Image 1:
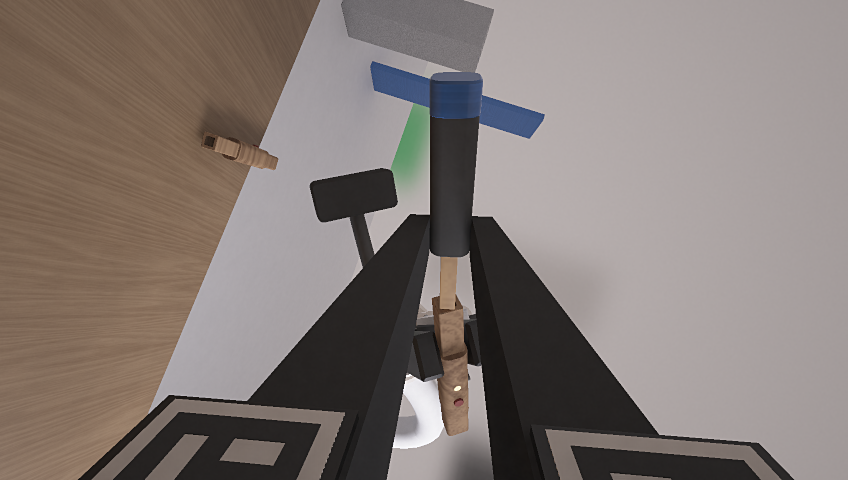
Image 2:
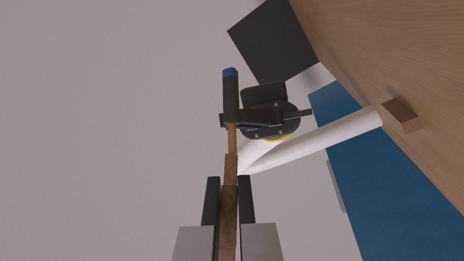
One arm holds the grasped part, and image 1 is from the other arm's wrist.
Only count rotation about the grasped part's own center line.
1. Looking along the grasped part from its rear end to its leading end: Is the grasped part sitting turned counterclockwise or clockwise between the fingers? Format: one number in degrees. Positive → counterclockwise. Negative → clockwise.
3
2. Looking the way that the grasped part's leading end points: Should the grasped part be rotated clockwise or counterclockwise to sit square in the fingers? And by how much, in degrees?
Clockwise, 3°
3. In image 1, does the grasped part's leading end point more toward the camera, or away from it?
Toward
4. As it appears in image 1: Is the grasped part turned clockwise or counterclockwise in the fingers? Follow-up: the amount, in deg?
Clockwise, 3°
